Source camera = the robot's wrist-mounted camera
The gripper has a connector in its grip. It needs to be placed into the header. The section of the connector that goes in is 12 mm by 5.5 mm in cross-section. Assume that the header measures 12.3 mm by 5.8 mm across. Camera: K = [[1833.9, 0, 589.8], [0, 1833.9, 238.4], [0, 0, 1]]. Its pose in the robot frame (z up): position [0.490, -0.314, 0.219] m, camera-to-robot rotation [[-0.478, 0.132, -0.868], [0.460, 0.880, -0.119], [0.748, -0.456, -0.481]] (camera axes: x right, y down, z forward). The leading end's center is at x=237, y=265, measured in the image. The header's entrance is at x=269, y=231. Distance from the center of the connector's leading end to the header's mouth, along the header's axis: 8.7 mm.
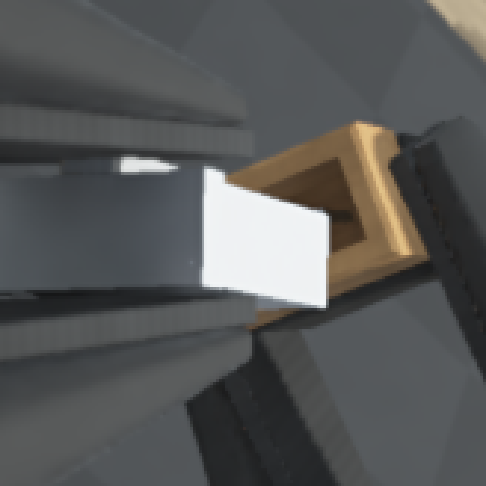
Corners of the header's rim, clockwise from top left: x=174, y=223, x=337, y=156, x=367, y=239, x=202, y=305
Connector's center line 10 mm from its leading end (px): x=156, y=247
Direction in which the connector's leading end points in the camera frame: [0.26, 0.11, 0.96]
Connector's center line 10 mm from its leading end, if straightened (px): x=163, y=265
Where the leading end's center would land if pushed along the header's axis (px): x=291, y=265

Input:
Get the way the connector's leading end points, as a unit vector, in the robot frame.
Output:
[-0.94, 0.11, -0.32]

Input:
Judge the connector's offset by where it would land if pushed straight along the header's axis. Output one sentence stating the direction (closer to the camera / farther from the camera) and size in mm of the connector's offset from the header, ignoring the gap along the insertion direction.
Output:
The connector is 1.6 mm closer to the camera.

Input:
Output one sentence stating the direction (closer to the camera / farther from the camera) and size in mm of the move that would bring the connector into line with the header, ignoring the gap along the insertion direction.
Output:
Move it 1.6 mm farther from the camera.

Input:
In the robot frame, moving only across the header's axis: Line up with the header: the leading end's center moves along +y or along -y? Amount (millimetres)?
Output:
2.7 mm -y

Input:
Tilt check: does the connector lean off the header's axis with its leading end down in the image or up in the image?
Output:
Down

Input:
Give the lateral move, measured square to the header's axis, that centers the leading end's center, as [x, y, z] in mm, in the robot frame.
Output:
[0.1, -2.7, -0.3]

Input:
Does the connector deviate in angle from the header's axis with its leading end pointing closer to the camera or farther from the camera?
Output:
Closer

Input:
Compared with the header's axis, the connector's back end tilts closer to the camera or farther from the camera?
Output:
Farther

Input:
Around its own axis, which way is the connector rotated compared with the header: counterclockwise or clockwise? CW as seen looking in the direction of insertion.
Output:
Clockwise

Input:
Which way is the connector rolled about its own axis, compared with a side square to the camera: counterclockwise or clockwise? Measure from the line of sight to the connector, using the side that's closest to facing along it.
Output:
Counterclockwise
